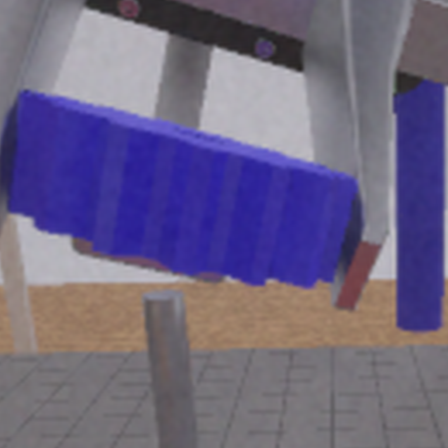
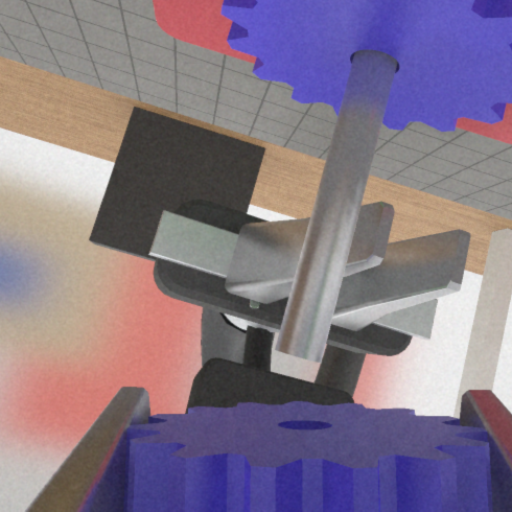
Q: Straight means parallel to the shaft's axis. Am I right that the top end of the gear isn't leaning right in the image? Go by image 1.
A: No
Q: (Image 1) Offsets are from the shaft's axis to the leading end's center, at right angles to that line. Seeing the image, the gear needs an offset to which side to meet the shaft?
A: The left
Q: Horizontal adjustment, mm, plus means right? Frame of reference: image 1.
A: -3.6 mm
